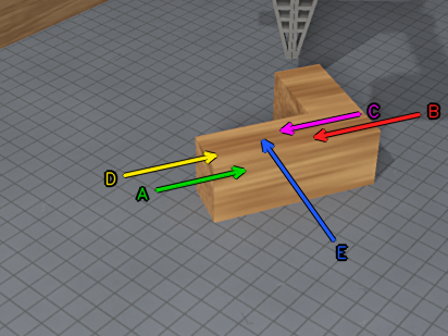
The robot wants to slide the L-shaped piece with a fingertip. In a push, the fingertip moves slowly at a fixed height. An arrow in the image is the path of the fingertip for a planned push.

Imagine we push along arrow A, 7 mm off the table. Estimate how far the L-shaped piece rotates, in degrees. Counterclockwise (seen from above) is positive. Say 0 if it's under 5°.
0
